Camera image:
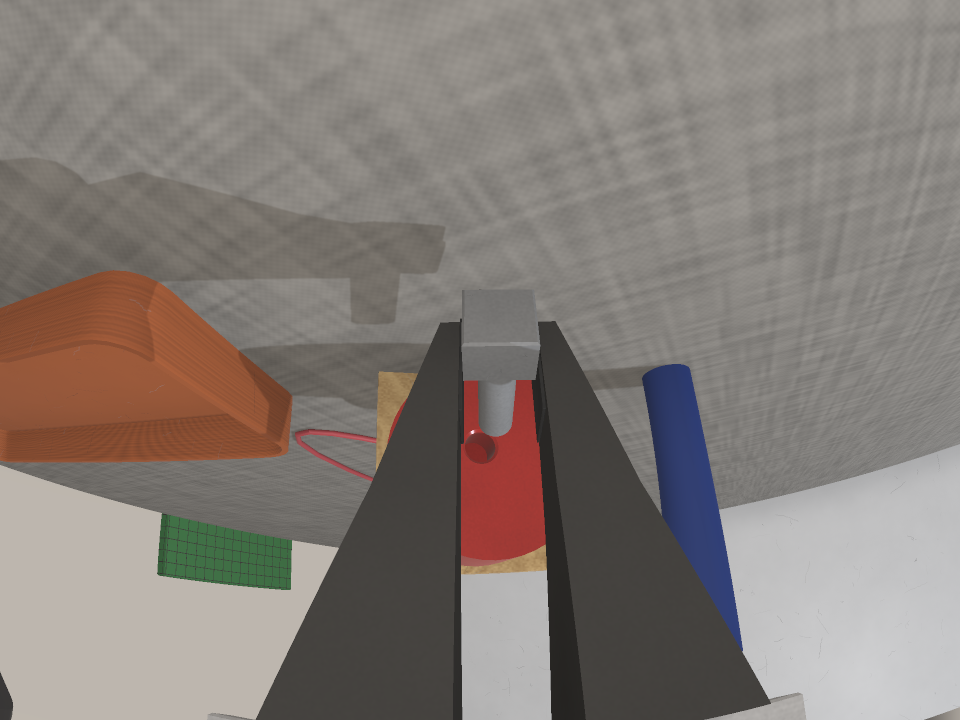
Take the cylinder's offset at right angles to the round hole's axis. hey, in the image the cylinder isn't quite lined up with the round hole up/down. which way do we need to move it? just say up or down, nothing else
down
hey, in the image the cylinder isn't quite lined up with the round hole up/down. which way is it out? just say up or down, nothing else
up
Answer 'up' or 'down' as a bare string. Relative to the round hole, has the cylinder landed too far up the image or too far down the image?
up
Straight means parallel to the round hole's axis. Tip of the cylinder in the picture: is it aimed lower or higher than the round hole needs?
lower
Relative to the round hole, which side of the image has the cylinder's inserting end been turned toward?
Right
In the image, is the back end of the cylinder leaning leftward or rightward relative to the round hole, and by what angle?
Leftward, 12°
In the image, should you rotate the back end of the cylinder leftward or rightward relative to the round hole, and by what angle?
Rightward, 12°
